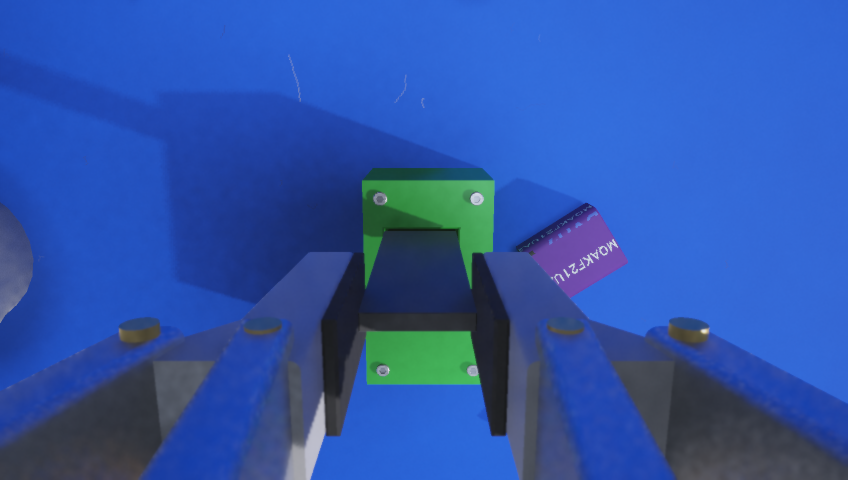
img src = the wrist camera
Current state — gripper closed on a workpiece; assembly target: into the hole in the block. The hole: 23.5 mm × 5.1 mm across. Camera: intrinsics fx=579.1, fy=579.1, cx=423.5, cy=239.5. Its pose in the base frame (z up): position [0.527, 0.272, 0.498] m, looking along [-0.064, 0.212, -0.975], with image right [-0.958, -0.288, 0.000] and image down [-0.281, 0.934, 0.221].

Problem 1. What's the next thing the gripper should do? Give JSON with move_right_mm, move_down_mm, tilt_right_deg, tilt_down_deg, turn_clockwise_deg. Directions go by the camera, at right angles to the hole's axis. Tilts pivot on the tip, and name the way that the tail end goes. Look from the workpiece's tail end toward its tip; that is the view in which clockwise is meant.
{"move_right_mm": 0.3, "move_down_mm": 0.3, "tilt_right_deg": 0, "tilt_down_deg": 0, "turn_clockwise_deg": 0}
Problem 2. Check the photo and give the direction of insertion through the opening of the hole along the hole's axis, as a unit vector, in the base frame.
[0.00, 0.00, -1.00]
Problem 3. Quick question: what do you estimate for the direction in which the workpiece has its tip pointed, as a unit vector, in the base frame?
[0.00, 0.00, -1.00]
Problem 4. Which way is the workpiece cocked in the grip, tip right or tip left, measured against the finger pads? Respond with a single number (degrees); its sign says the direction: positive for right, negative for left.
0
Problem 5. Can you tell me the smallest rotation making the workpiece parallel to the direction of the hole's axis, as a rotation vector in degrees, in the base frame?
[0, 0, 0]
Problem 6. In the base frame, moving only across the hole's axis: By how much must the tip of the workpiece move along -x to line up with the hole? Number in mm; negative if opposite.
0.4
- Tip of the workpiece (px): [420, 236]
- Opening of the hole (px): [421, 236]
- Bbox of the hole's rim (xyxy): [383, 228, 458, 244]
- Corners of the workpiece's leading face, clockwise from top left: [384, 231], [455, 231], [455, 242], [384, 242]
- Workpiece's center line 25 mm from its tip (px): [419, 257]
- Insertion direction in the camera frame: [0.00, -0.22, 0.98]
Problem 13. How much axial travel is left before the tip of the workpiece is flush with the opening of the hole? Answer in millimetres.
Unclear when looking along the axis: about 0 to 18 mm. A look from the side would help.
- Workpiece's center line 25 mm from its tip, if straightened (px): [419, 257]
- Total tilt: 0 degrees
